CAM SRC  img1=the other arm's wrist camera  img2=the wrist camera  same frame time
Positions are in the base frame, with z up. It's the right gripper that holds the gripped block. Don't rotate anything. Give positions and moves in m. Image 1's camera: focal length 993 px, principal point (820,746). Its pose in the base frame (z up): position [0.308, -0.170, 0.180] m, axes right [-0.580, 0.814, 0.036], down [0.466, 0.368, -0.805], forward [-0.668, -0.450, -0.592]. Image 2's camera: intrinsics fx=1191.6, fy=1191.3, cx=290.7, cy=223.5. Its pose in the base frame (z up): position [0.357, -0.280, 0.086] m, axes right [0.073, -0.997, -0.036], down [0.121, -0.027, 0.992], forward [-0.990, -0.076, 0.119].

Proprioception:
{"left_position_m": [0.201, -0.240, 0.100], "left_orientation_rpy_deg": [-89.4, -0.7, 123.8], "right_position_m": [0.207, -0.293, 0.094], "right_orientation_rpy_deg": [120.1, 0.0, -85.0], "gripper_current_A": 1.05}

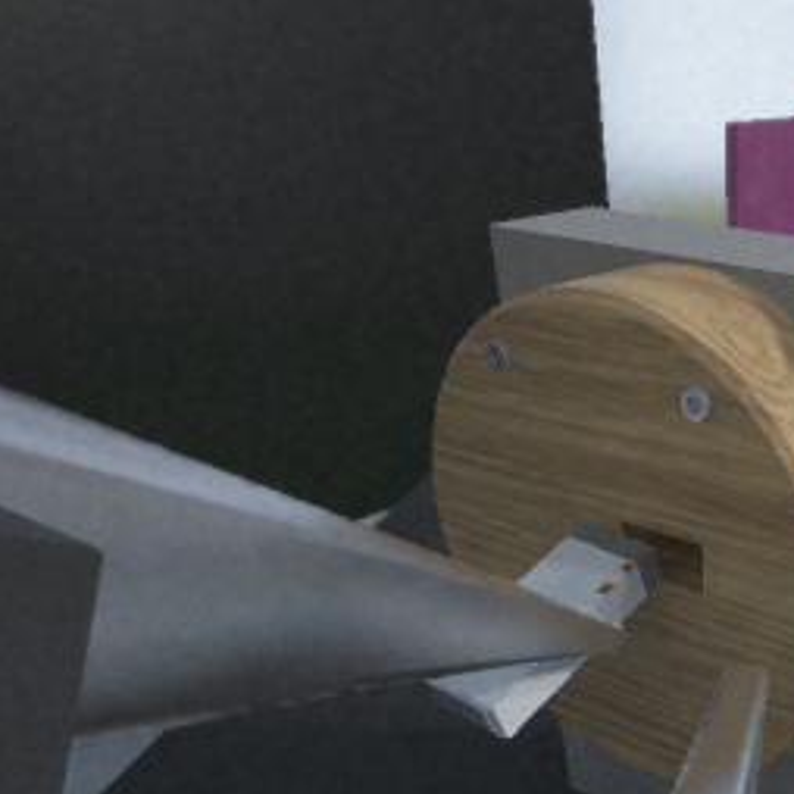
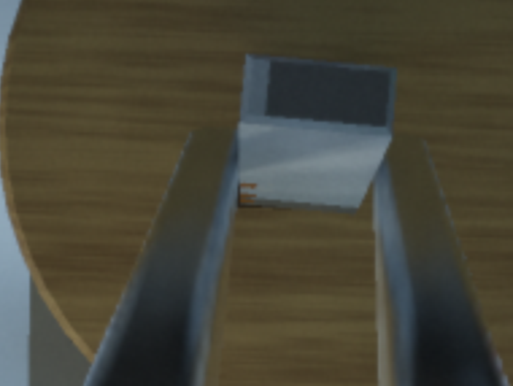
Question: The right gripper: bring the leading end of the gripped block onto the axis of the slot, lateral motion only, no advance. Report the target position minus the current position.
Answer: [-0.001, 0.007, -0.001]
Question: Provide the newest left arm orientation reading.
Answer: [-89.4, -0.7, 123.8]
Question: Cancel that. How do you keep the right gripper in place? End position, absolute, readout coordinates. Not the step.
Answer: [0.207, -0.293, 0.094]
